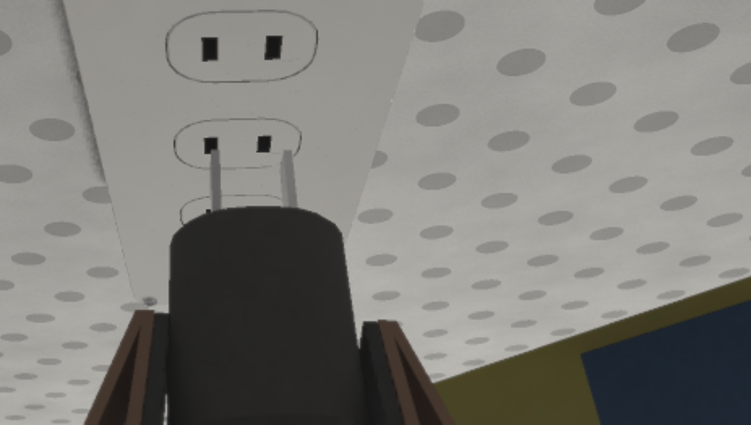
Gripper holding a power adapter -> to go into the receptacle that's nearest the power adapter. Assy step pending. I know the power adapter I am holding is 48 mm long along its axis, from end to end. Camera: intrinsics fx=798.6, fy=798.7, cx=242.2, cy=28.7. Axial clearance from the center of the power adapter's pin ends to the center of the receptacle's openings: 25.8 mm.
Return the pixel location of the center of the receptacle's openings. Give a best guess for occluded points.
(241, 48)

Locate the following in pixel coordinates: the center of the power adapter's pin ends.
(250, 158)

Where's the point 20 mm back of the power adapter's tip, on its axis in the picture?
(256, 263)

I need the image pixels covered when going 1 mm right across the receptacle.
5.0

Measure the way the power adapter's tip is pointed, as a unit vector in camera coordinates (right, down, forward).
[-0.05, -0.74, 0.68]

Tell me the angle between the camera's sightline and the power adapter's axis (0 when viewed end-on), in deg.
57°

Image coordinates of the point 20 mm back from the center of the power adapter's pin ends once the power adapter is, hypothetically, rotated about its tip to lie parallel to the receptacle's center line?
(256, 267)

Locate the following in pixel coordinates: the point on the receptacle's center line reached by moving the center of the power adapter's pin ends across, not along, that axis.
(248, 164)

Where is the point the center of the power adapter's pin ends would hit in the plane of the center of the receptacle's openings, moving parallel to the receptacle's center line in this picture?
(243, 42)

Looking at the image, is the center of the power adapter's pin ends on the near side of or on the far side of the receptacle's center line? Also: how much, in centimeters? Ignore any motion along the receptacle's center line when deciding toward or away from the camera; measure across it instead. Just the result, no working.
Near side, 0.2 cm

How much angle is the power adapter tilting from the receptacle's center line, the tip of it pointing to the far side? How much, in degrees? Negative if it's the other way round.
5

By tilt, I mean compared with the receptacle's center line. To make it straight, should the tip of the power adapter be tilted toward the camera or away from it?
The tip should be tilted 5° toward the camera.

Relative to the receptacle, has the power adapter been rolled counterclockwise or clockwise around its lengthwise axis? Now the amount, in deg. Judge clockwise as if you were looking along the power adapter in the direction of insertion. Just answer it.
Clockwise, 3°

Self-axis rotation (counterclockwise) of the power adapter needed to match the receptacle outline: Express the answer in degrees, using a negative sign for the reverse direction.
3
